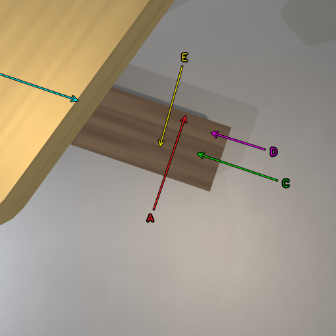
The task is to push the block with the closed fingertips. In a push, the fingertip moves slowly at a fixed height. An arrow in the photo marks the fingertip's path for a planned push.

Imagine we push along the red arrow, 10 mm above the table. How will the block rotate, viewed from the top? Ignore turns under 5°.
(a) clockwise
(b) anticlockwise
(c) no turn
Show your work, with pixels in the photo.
The push goes from (153, 209) to (185, 116).
In the photo, it goes mostly up.
The center of mass is at (134, 132).
The push's line passes right of the center of mass.
Pushing up, right of the center of mass, turns it counterclockwise.
Answer: b
